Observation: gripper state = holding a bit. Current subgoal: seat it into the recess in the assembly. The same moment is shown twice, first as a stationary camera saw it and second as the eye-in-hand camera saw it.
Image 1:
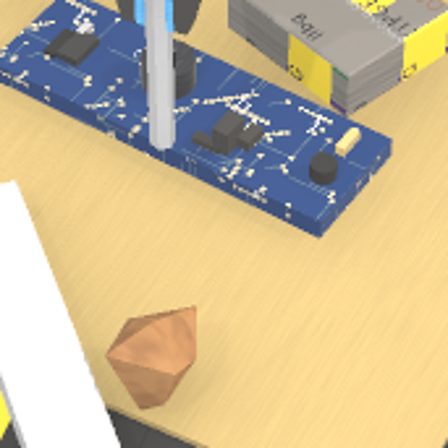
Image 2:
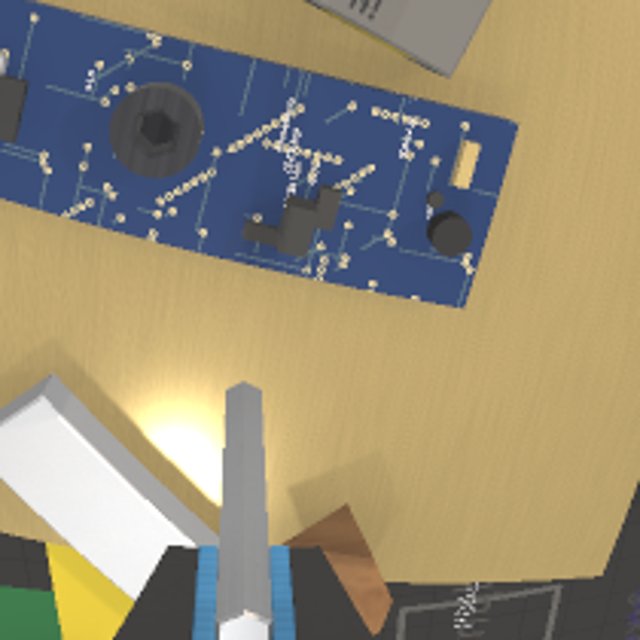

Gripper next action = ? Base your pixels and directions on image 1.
Twist the bit 13.9° clockwise, as seen from its tail end. Shift the bit 2.0 mm right and 42.6 mm away from the camera. Then slide it straight in.
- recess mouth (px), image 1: (167, 58)
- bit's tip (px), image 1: (162, 142)
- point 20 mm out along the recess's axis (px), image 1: (166, 2)
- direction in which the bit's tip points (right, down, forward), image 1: [0.02, 0.70, 0.71]
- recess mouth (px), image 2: (154, 133)
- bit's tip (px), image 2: (243, 397)
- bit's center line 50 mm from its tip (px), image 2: (243, 611)
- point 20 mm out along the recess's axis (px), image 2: (138, 157)
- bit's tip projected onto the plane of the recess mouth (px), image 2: (243, 365)
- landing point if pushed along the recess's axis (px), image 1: (163, 175)
